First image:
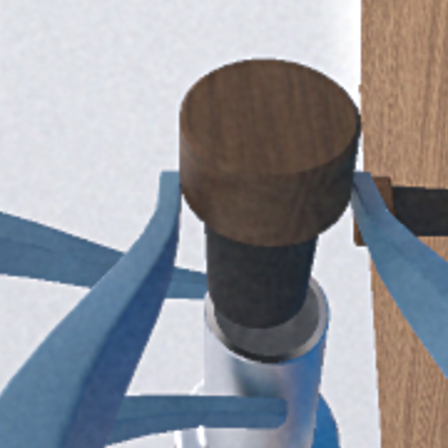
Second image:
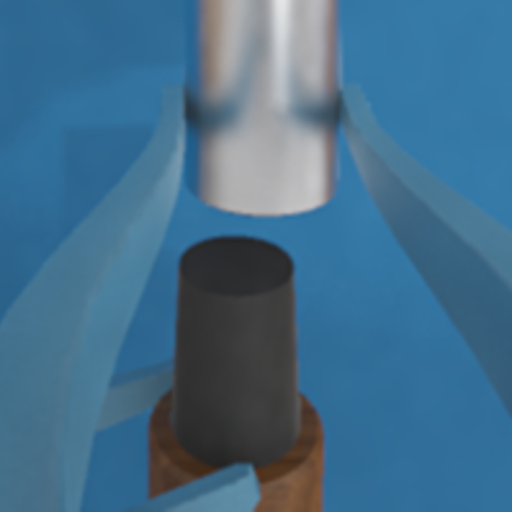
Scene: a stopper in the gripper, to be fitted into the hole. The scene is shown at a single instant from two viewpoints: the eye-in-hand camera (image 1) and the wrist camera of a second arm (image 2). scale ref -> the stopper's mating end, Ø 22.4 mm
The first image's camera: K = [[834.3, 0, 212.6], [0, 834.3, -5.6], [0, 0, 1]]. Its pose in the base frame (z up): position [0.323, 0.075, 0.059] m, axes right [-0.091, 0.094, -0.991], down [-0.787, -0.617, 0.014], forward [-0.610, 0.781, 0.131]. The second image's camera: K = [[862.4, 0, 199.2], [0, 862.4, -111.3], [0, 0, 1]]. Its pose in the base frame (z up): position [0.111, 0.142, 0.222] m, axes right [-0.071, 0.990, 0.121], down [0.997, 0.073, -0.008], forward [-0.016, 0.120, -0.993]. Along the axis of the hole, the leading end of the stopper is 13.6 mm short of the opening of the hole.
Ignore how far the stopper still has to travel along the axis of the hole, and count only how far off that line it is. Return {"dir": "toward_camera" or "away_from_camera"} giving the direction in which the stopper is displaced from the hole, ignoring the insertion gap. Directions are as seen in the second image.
{"dir": "toward_camera"}
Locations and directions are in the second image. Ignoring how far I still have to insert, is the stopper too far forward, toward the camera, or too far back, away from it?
It's too far forward.
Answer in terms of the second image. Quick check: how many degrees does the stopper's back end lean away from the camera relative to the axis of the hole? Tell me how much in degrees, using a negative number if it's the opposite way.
0.6
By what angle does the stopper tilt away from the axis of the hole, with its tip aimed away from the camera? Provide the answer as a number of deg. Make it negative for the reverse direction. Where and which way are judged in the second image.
-0.6
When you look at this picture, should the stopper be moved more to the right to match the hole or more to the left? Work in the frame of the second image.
right
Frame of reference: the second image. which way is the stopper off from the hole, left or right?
left
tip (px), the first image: [257, 284]
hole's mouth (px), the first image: [266, 307]
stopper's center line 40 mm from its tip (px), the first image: [268, 138]
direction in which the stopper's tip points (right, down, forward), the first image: [-0.02, 0.83, 0.55]
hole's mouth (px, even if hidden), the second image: [261, 181]
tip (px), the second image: [236, 263]
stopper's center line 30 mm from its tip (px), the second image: [235, 424]
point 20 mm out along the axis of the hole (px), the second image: [260, 289]
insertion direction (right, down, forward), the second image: [0.00, -1.00, -0.09]
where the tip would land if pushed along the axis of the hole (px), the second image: [236, 188]
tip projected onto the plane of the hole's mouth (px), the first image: [254, 325]
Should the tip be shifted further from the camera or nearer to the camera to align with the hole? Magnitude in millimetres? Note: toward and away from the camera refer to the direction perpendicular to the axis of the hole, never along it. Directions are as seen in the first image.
further, 4.8 mm
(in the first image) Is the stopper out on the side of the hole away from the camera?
No
